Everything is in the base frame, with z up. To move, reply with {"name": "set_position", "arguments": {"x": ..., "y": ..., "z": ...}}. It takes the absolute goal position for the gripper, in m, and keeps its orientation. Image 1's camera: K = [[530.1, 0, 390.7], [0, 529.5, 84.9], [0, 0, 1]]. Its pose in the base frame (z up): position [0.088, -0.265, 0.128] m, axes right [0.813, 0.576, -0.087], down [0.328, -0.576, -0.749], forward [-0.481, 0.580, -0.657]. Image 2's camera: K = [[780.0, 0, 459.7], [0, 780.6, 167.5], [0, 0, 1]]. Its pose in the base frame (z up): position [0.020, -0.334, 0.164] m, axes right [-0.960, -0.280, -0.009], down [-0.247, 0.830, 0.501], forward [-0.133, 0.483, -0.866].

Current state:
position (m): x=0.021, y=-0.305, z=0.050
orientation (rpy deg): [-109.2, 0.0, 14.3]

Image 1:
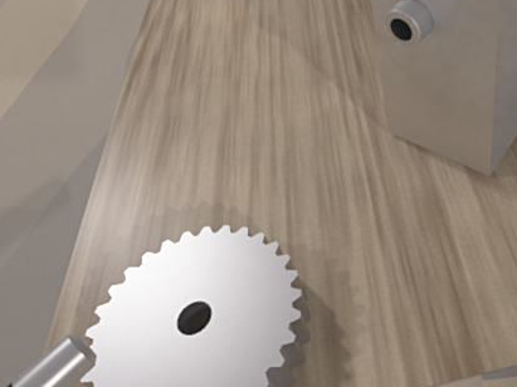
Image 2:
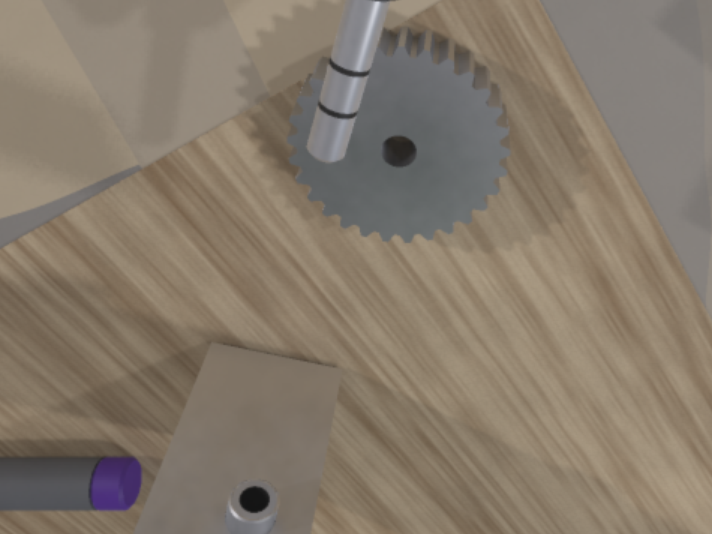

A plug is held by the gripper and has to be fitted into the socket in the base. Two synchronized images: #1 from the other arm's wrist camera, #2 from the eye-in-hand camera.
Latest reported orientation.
[-109.2, 0.0, 14.3]
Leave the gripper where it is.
{"name": "set_position", "arguments": {"x": 0.021, "y": -0.305, "z": 0.050}}
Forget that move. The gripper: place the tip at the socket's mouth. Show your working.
Now at x=0.021, y=-0.305, z=0.050
Move by x=-0.002, y=0.088, z=0.002
x: 0.021 - 0.002 = 0.019
y: -0.305 + 0.088 = -0.217
z: 0.050 + 0.002 = 0.052
So: {"name": "set_position", "arguments": {"x": 0.019, "y": -0.217, "z": 0.052}}
